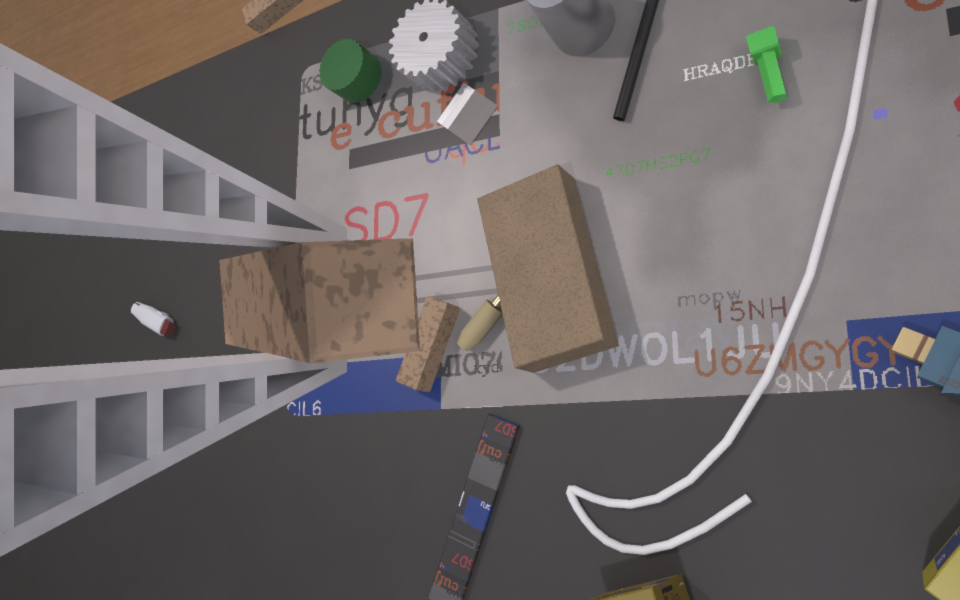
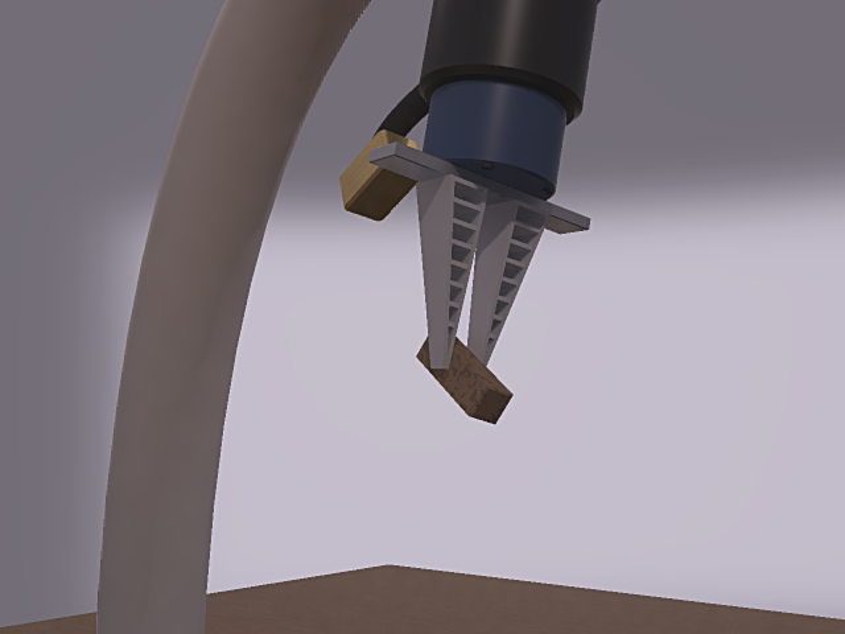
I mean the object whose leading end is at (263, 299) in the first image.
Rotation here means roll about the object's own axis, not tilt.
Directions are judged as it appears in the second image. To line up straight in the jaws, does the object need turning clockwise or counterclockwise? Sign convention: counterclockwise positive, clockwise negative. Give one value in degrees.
4
